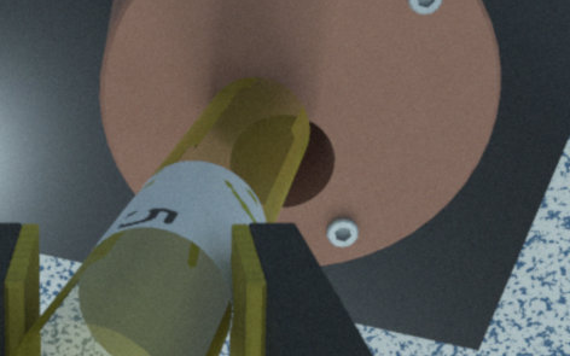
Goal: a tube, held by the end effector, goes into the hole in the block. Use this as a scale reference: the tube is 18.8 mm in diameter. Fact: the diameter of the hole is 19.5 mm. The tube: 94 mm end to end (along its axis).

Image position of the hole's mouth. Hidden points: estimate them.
[282, 162]

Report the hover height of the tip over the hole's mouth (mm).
2.5

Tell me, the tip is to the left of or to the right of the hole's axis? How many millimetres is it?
3.1 mm left

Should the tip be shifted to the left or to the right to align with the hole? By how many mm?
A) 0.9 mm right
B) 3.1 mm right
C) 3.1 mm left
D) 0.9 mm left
B

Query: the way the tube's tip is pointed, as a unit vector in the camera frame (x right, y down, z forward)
[0.28, -0.21, 0.93]

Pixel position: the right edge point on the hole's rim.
[334, 153]

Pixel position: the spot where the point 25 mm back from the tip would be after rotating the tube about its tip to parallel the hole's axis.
[269, 193]

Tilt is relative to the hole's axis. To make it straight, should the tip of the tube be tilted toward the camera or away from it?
The tip should be tilted 10° toward the camera.

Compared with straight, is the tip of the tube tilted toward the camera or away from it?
The tip is tilted 10° away from the camera.

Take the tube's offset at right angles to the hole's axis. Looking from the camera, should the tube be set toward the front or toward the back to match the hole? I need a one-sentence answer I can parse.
It should be set toward the back.

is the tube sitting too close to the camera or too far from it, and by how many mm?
too close to the camera, 9.5 mm

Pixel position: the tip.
[258, 125]

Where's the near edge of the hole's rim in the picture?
[273, 115]

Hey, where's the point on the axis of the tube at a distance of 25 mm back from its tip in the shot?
[230, 172]

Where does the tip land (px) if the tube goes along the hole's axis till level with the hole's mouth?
[257, 119]

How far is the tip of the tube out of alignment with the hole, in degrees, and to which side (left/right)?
13 degrees, right

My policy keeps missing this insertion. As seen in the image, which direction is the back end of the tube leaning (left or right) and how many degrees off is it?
Left, 13 degrees

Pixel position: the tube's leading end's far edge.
[264, 169]
